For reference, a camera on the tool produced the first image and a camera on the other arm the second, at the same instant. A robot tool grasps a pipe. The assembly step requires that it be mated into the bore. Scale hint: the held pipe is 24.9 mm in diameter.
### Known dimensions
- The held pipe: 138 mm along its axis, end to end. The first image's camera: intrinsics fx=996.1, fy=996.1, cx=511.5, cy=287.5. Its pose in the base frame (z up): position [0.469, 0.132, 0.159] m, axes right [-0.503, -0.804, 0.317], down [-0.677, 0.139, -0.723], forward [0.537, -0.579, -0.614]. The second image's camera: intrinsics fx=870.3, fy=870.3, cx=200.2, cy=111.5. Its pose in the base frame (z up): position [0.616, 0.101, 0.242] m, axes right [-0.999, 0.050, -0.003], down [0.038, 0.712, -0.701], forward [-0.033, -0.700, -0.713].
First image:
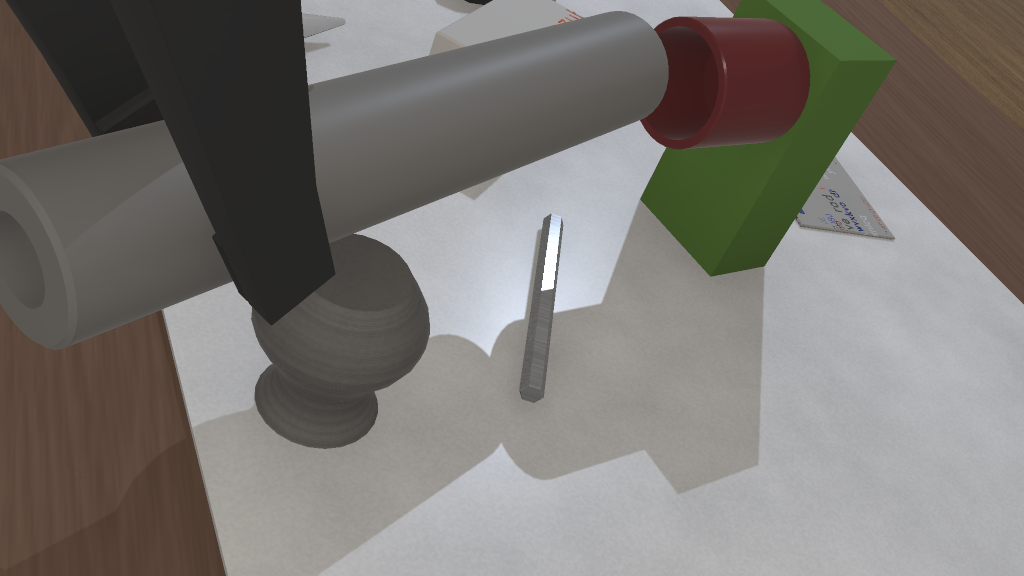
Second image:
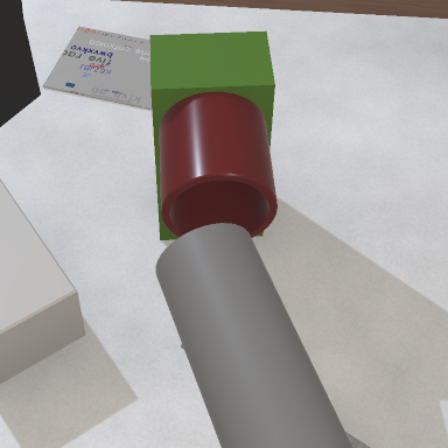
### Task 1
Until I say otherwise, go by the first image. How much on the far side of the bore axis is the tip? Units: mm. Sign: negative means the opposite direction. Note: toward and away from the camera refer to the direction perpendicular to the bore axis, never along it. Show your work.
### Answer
The first image: tip at [620, 67], bore at [676, 83]
The second image: tip at [204, 256], bore at [219, 212]
Let g be the gap along the axis, d the offset away from the first image's camera, and s the offset downward in the first image
s ≈ -3.8 mm
In the first image it looks 12.4 mm out along the axis: 0.7 g + 0.72 d + 0.01 s = 12.4
In the second image it looks -4.7 mm across the axis (right is positive): -0.86 d + 0.51 s = -4.7
Solving: g = 14.5 mm, d = 3.2 mm
Answer: 3.2

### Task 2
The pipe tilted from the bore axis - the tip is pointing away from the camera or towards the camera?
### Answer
Away

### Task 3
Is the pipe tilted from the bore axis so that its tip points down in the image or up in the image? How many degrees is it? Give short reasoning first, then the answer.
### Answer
Tip at [620, 67]
50 mm back along its center line: [474, 114]
If it were straight, that would be at [430, 70]
The difference has a component of 44.1 px down in the image
At about 5.32 px/mm, that's 44.1 / 5.32 = 8.3 mm
Its rear end leans asin(8.3 / 50) = 10° that way, so its tip points up in the image
Answer: 10 degrees up

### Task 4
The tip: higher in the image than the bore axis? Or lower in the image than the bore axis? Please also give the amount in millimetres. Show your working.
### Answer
Tip at [620, 67], bore at [676, 83]
Gap along the axis ≈ 14.5 mm
Pushed straight in, it lands at [666, 67]
Its miss has a component of 16.9 px up in the image
Scale that way ≈ 4.41 px/mm
Offset = 16.9 / 4.41 = 3.8 mm
Answer: 3.8 mm higher
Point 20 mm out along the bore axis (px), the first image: [611, 85]
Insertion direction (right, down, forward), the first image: [0.80, -0.14, 0.58]
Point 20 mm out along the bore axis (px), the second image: [224, 278]
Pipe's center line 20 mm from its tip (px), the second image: [233, 325]
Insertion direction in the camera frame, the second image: [-0.05, -0.71, 0.70]
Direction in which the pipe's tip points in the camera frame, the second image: [-0.33, -0.67, 0.66]
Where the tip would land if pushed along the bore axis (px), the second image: [201, 209]

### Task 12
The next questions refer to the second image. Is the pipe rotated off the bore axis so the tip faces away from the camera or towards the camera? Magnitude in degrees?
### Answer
1 degree towards
